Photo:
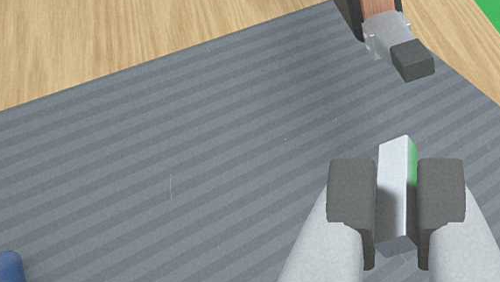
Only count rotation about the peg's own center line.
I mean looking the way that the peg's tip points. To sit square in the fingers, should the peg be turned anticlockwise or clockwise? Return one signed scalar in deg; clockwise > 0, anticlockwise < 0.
29

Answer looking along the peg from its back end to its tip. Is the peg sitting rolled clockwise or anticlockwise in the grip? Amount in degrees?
anticlockwise, 29 degrees

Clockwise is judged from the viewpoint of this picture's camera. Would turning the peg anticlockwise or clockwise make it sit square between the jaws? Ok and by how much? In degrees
clockwise, 29 degrees
